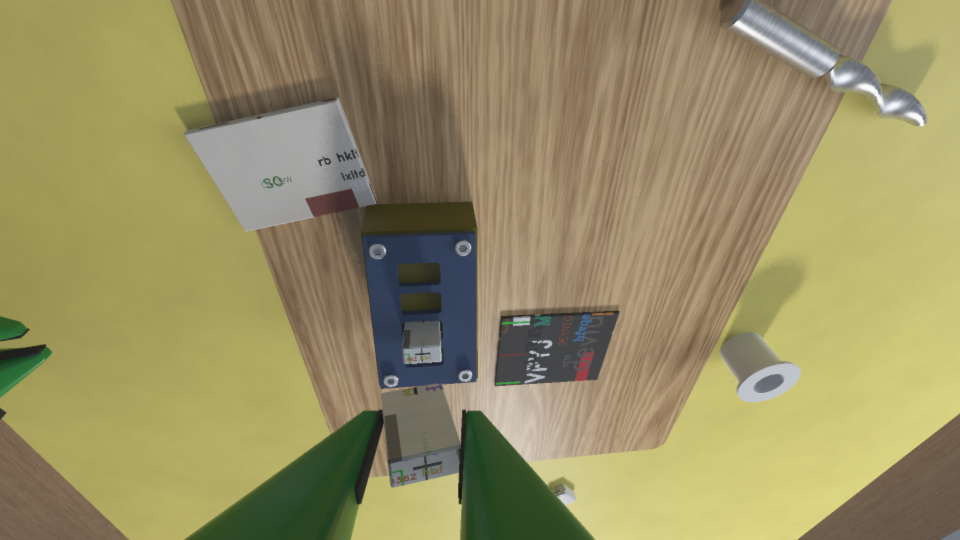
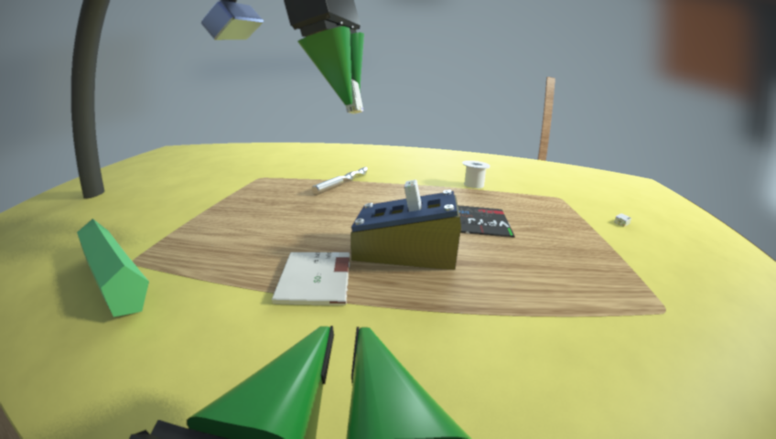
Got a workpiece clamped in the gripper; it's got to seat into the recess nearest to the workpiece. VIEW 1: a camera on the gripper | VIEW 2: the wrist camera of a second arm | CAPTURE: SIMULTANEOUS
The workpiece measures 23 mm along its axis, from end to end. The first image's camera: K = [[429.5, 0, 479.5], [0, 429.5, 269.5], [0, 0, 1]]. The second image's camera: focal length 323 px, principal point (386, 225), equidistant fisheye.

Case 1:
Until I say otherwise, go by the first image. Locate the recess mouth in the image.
(419, 274)
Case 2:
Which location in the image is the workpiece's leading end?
(412, 399)
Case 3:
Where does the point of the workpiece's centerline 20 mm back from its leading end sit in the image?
(424, 457)
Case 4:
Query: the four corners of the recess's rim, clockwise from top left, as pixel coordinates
(396, 264), (439, 262), (440, 284), (398, 286)
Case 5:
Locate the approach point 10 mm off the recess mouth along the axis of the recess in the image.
(418, 284)
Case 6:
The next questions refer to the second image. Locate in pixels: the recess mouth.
(378, 212)
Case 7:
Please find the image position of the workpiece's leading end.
(355, 112)
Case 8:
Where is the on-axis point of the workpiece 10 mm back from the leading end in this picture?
(352, 99)
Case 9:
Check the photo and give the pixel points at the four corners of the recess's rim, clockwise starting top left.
(374, 209), (387, 207), (383, 215), (369, 217)
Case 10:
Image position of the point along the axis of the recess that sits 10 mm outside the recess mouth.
(375, 200)
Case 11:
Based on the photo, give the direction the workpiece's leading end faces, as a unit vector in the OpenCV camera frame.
[0.19, 0.96, 0.22]
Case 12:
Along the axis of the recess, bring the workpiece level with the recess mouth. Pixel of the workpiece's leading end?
(379, 212)
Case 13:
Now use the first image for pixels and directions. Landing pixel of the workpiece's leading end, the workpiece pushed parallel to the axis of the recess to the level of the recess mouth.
(418, 276)
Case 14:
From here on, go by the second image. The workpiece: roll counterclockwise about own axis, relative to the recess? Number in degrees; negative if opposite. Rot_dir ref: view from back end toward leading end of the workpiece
0
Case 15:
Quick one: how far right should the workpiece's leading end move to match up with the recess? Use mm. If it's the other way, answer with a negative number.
-0.8
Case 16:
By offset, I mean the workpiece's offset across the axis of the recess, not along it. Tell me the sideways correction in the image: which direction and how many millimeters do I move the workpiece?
Left, 0.8 mm
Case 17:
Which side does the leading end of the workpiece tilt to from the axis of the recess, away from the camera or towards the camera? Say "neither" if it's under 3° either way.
Towards
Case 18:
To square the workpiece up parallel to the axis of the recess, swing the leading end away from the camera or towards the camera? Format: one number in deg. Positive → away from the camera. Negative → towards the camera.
9
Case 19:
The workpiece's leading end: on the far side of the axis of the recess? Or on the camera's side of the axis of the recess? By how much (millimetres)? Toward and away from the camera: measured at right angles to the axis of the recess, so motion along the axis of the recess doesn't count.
Camera's side, 0.5 mm
